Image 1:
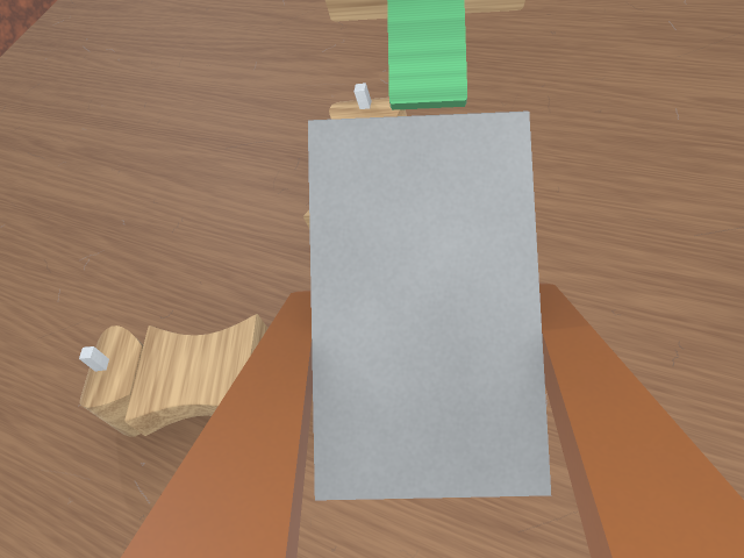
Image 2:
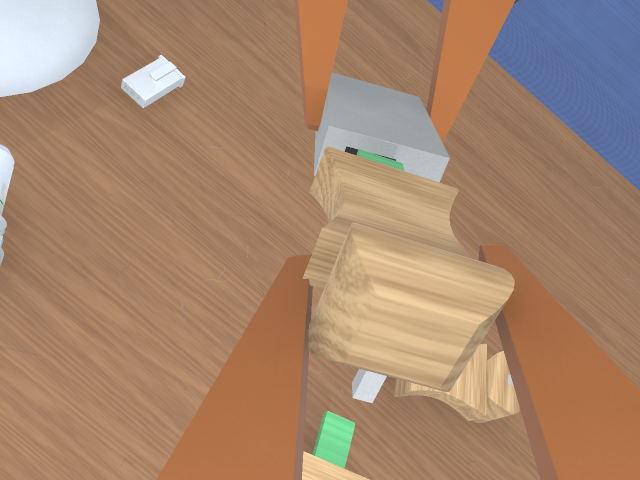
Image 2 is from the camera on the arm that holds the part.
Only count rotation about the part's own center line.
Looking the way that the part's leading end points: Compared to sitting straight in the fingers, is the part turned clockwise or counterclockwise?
clockwise
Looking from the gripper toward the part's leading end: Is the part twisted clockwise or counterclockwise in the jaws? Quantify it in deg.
24.0 deg clockwise
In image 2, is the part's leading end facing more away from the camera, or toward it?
away
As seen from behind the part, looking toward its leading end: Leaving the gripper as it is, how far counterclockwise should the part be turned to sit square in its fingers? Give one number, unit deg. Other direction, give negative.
24.0
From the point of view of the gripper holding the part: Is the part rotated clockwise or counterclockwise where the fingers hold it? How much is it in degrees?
24.0 deg clockwise
